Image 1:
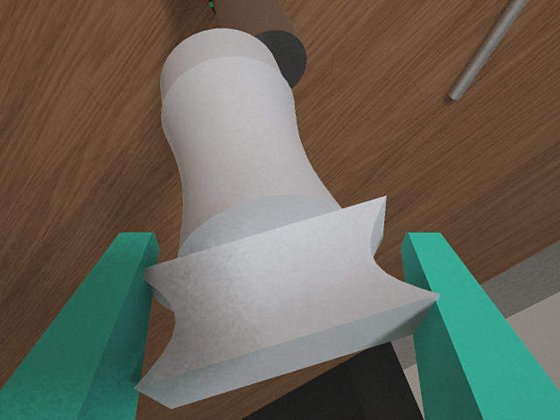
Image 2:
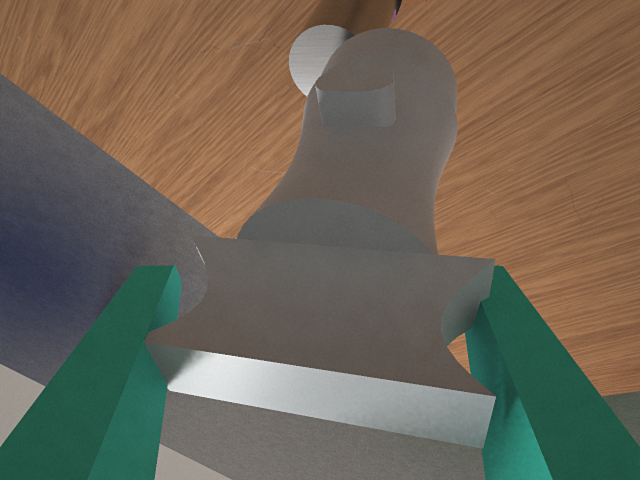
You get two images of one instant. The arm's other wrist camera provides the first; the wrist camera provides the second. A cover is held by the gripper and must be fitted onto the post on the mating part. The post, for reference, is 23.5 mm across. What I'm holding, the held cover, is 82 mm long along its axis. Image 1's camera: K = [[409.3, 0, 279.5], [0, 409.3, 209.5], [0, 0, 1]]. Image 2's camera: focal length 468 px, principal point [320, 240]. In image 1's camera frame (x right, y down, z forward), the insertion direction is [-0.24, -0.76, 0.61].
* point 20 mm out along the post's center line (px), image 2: [311, 107]
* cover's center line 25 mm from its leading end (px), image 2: [370, 154]
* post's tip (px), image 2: [329, 68]
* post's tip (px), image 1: [271, 66]
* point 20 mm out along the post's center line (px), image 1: [287, 103]
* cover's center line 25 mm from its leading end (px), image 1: [236, 140]
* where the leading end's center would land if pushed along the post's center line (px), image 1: [217, 70]
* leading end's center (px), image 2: [387, 96]
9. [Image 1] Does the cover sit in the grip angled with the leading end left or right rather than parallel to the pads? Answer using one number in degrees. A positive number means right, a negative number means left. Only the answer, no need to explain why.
-14
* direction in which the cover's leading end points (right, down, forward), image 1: [-0.24, -0.76, 0.61]
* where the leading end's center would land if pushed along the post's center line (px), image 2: [391, 80]
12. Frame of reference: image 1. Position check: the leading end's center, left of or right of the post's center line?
left
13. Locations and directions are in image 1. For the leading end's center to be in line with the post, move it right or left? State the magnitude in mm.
right, 16.4 mm
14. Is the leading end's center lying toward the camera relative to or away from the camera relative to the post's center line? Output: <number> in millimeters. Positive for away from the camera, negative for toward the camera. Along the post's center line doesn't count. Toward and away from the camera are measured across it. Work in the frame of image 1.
-5.1
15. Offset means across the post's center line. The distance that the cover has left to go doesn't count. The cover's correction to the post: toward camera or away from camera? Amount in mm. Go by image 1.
Away from camera, 5.1 mm.
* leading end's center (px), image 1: [221, 85]
